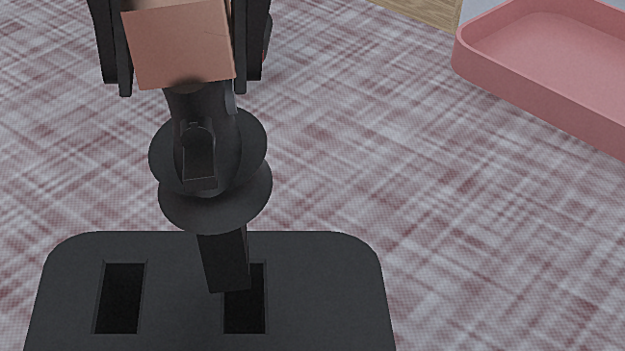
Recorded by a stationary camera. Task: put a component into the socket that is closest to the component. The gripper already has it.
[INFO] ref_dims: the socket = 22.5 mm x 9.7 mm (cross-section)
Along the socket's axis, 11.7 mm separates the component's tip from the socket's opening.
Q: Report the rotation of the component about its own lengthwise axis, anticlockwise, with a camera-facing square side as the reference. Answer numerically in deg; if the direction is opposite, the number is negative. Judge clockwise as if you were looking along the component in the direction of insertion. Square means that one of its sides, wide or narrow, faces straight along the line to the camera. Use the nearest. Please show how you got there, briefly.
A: Across its tip, its midline runs from (209, 259) to (248, 254)
Square to the camera, that would run from (210, 261) to (248, 253)
So it's rolled about 6° clockwise
Final answer: -6
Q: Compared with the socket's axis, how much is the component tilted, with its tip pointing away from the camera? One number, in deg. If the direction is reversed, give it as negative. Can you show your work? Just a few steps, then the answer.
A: Tip at (229, 257)
50 mm back along its center line: (194, 79)
If it were straight, that would be at (227, 76)
The difference has a component of 1.0 px nearer to the camera
At about 2.83 px/mm, that's 1.0 / 2.83 = 0.4 mm
Its top leans asin(0.4 / 50) = 0° that way
Final answer: 0
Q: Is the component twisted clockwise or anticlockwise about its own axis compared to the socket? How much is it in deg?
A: anticlockwise, 3°
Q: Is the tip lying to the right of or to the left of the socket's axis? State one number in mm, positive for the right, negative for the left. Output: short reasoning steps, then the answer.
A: Tip at (229, 257), socket at (244, 294)
Gap along the axis ≈ 11.7 mm
Pushed straight in, it lands at (229, 291)
Its miss has a component of 14.8 px to the left
Scale that way ≈ 4.17 px/mm
Offset = 14.8 / 4.17 = 3.5 mm
Final answer: -3.5
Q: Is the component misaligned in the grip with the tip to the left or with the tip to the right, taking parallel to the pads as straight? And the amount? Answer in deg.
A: right, 8°
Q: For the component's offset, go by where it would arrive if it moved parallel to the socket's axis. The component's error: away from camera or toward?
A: Away from the camera.
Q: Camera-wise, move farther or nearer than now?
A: Nearer
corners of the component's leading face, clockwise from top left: (209, 228), (245, 223), (250, 288), (210, 293)
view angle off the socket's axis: 42°
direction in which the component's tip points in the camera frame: [0.13, 0.77, 0.62]
